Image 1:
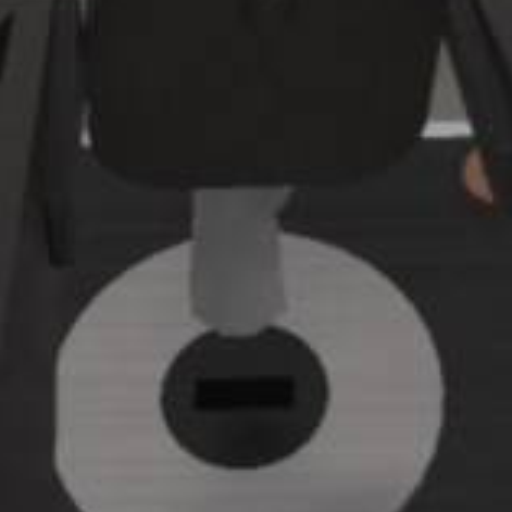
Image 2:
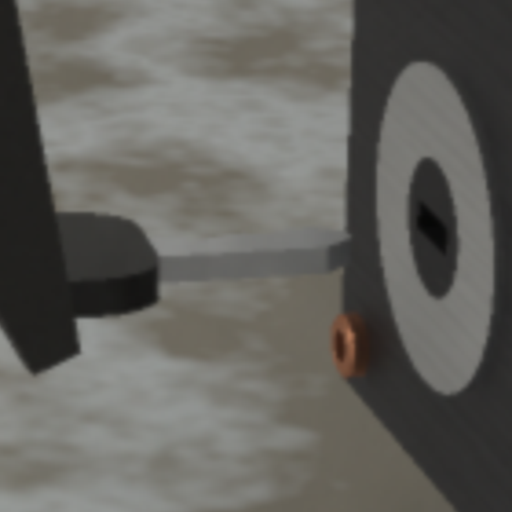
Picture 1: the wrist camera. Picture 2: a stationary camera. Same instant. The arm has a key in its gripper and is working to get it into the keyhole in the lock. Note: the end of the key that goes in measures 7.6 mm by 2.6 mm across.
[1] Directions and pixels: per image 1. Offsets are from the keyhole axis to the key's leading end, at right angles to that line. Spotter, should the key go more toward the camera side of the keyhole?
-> Yes
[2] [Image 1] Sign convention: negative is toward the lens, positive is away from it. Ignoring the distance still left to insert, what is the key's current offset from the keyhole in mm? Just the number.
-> 1.2
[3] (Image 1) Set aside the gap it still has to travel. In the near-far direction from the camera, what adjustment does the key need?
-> Move it nearer the camera.
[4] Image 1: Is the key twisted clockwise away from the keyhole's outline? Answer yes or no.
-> No
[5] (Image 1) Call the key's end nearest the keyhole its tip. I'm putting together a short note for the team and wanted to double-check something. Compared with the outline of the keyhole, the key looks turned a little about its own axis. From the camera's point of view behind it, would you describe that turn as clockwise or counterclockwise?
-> Counterclockwise
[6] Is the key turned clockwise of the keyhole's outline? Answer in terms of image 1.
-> No.
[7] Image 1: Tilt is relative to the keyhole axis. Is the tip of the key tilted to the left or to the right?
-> The tip is tilted to the left.
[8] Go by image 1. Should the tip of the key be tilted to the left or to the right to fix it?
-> The tip should be tilted to the right.
